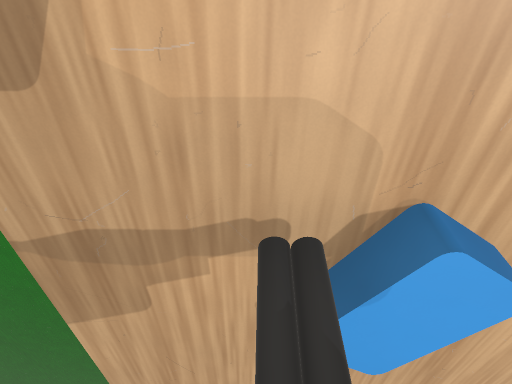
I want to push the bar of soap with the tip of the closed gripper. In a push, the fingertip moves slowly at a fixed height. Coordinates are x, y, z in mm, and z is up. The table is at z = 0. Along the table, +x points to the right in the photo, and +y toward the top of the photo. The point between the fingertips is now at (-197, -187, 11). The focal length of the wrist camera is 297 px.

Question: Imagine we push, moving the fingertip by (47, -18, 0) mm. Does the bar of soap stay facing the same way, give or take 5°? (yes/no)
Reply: no

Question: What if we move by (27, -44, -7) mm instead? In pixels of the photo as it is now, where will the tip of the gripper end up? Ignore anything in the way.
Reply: (339, 301)

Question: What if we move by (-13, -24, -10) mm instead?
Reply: (254, 267)
